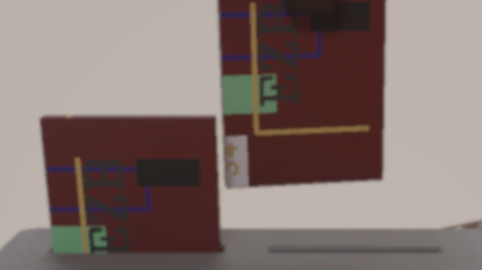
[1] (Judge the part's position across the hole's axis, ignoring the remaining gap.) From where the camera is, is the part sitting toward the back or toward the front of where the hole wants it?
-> back

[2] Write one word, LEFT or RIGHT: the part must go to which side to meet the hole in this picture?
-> RIGHT

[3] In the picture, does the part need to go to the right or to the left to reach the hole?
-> It needs to go to the right.
